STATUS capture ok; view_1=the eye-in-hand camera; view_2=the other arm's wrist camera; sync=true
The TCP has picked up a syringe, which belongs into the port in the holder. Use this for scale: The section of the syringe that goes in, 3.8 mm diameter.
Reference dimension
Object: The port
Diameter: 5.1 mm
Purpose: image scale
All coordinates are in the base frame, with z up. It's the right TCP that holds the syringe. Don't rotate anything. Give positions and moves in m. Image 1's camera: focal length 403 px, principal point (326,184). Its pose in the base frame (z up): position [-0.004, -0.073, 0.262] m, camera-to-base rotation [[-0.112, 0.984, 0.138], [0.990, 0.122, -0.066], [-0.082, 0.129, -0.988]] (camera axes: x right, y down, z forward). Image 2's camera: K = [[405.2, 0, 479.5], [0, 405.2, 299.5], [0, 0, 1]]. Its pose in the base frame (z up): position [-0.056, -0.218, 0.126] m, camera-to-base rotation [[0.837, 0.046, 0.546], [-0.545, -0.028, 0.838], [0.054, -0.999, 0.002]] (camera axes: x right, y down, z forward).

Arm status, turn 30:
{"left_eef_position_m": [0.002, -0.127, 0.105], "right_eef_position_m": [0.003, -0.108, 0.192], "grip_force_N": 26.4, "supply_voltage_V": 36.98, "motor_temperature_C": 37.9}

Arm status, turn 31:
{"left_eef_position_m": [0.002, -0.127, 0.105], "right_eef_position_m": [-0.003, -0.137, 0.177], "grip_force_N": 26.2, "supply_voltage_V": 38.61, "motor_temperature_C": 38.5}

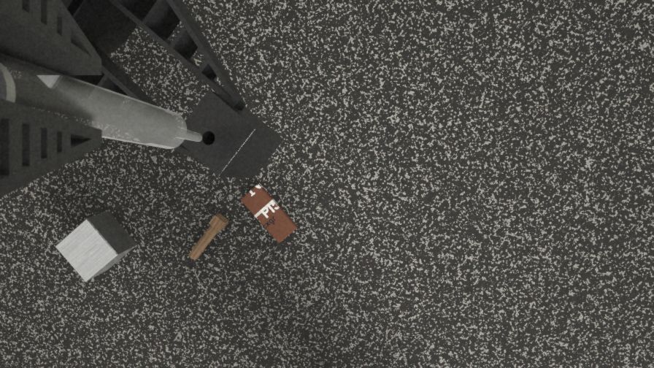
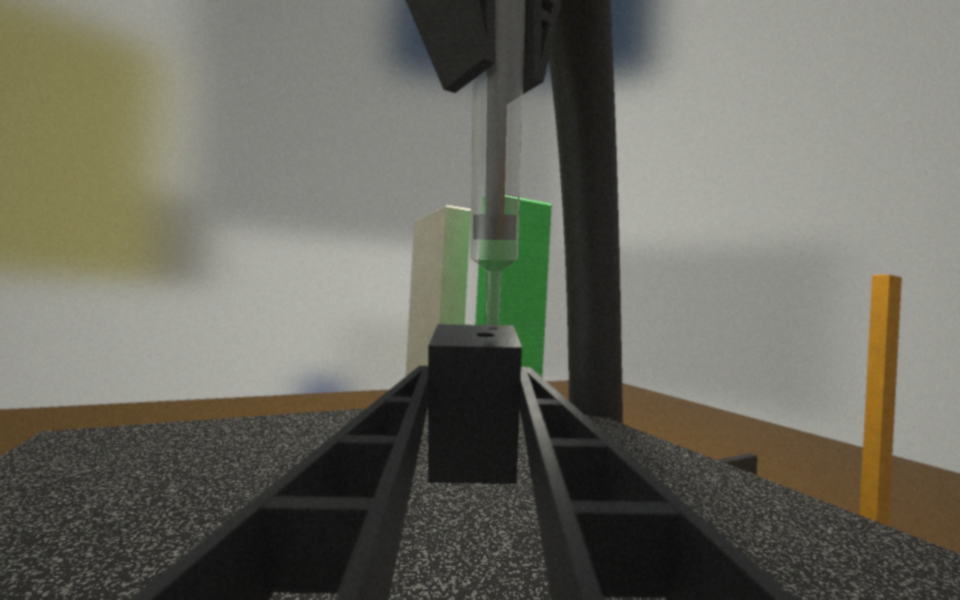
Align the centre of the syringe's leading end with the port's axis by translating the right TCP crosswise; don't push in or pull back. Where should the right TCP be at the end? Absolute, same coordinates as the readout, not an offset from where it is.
[-0.003, -0.134, 0.177]
